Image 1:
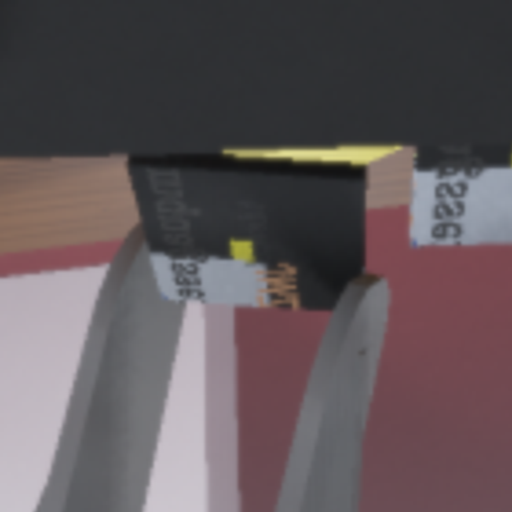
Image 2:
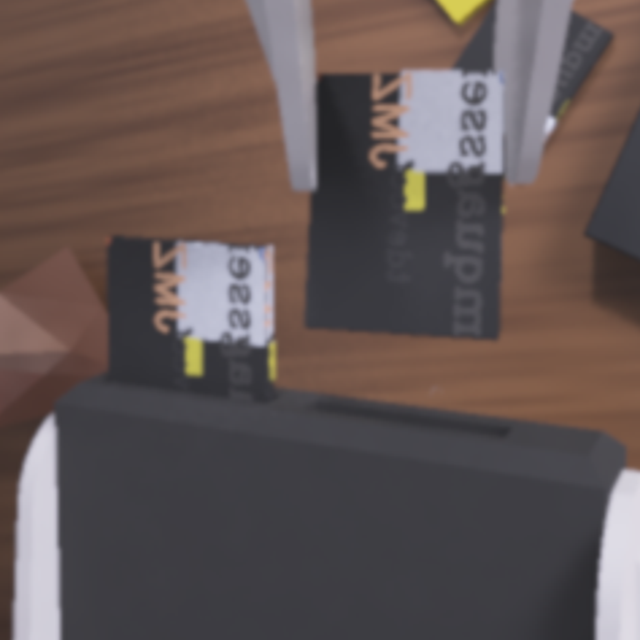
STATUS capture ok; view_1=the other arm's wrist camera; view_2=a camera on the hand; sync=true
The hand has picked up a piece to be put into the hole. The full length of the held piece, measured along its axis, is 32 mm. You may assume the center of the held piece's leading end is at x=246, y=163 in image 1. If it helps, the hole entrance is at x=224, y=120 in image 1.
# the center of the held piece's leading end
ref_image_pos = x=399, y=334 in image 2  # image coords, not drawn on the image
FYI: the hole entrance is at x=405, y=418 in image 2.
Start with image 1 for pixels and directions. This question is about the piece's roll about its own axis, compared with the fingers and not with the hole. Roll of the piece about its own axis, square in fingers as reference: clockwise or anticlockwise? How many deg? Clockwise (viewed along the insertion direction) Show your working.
Across its leading end, its midline runs from x=127, y=155 to x=366, y=171
Square in the fingers, that would run from x=137, y=127 to x=359, y=200
So it's rolled about 16° clockwise
=> clockwise, 16°
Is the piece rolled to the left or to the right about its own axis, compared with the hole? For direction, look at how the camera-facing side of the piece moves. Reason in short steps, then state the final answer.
Across its leading end, its midline runs from x=127, y=155 to x=366, y=171
Matched to the hole, that would run from x=126, y=168 to x=366, y=157
So it's rolled about 7° to the left
=> left
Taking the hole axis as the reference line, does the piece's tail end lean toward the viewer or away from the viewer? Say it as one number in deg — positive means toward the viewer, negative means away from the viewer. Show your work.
Leading end at x=246, y=163
30 mm back along its center line: x=262, y=292
If it were straight, that would be at x=256, y=331
The difference has a component of 36.8 px away from the viewer
At about 7.24 px/mm, that's 36.8 / 7.24 = 5.1 mm
Its tail end leans asin(5.1 / 30) = 10° that way, so its leading end points toward the viewer
=> -10
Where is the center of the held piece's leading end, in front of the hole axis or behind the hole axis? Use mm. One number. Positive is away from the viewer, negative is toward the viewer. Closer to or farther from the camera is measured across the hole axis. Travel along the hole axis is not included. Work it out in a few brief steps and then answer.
Image 1: leading end at x=246, y=163, hole at x=224, y=120
Image 2: leading end at x=399, y=334, hole at x=405, y=418
Let g be the gap along the axis, d the offset away from image 1's camera, and s the offset to the right in image 1
s ≈ 1.8 mm
In image 1 it looks 4.4 mm out along the axis: 0.67 g - 0.74 d + 0.01 s = 4.4
In image 2 it looks 9.8 mm out along the axis: 0.95 g + 0.3 d + 0.14 s = 9.8
Solving: g = 9.3 mm, d = 2.5 mm
=> 2.5
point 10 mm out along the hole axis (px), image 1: x=229, y=188
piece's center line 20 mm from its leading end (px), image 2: x=406, y=169
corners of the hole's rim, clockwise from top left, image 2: x=302, y=409, x=315, y=400, x=513, y=427, x=504, y=437
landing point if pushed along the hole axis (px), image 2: x=400, y=409
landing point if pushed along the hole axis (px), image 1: x=242, y=99
